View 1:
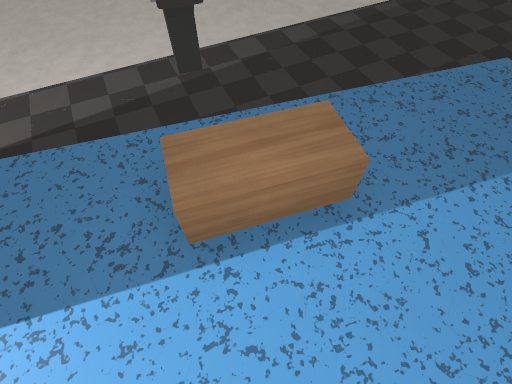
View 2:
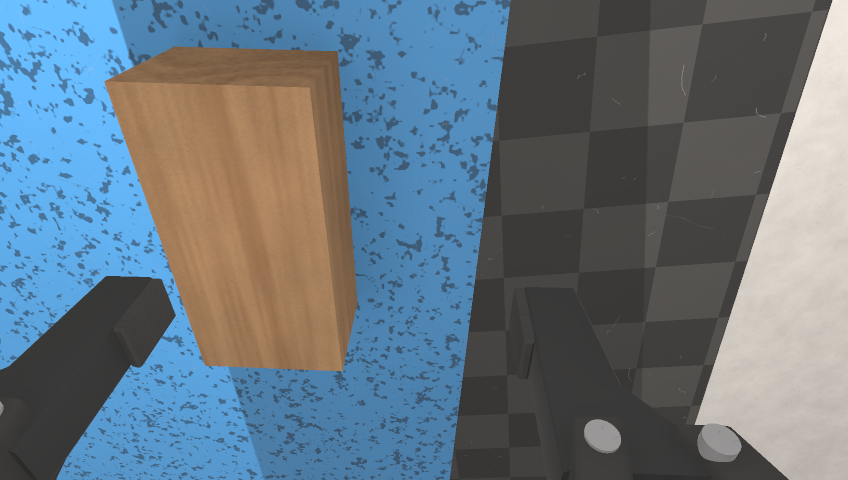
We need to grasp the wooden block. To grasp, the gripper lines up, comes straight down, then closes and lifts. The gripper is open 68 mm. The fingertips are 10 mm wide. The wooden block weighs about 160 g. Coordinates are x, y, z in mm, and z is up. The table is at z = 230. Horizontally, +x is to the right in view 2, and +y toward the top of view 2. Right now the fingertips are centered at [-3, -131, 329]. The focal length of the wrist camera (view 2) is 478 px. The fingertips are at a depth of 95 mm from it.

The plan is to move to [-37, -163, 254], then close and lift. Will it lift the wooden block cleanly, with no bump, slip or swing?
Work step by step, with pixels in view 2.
Open fingertips: [201, 224] and [385, 229]
Their height above the table: 24 mm
Way in: a finger hits the wooden block at [171, 240].
Answer: No
